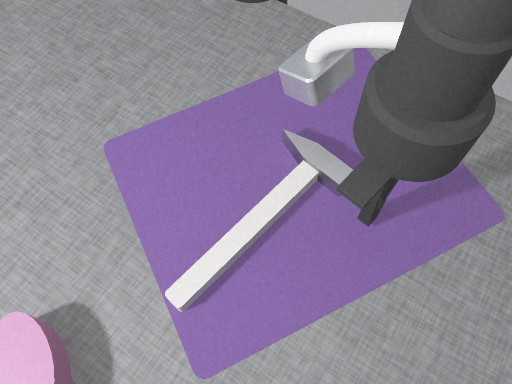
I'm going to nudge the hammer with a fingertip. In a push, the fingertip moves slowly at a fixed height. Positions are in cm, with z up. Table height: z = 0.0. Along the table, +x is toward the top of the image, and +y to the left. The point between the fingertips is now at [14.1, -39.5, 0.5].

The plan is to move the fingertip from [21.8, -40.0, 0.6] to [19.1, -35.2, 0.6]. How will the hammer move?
It slides along with almost no turn.
